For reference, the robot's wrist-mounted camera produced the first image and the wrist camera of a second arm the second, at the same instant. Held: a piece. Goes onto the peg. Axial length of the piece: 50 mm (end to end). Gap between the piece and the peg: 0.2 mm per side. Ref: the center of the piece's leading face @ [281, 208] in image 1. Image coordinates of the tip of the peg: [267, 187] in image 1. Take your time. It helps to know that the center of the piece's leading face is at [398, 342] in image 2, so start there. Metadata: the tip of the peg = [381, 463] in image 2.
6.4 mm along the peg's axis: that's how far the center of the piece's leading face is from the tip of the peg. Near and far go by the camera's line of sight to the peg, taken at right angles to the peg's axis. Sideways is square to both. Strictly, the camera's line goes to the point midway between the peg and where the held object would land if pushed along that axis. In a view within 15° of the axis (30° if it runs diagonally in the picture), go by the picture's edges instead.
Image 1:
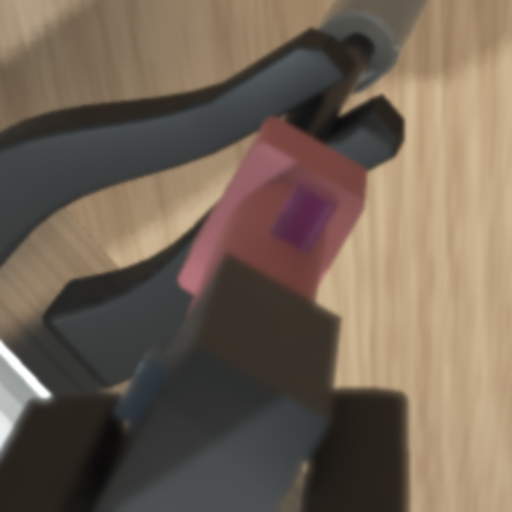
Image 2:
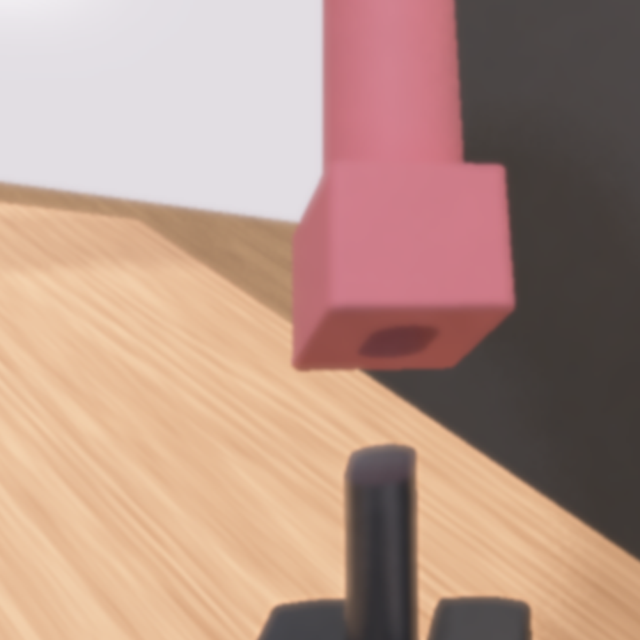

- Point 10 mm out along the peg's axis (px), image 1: [230, 247]
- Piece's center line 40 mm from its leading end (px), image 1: [229, 396]
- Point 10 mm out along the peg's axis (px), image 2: [378, 302]
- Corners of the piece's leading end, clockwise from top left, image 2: [330, 310], [518, 308], [454, 368], [289, 372]
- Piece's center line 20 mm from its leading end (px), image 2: [390, 71]
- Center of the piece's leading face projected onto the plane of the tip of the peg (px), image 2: [399, 439]
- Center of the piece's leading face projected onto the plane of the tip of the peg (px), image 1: [303, 171]
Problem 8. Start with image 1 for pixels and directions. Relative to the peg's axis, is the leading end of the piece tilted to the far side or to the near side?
Far side
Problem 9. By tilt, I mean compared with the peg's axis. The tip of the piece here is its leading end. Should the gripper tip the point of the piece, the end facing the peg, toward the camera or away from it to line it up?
Toward the camera
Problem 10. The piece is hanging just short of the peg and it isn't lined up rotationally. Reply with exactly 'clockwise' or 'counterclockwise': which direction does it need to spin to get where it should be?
clockwise
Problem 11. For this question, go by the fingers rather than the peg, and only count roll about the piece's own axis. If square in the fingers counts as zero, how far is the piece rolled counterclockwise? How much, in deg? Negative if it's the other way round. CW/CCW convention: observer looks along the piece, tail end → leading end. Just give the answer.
-31
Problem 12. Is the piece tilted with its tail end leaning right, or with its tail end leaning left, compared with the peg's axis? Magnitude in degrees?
Right, 5 deg
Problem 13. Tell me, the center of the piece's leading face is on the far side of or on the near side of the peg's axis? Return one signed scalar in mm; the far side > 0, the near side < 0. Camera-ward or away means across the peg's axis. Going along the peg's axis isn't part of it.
-4.7
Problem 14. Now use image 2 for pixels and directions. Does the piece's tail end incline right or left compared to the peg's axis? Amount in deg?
Left, 1 deg
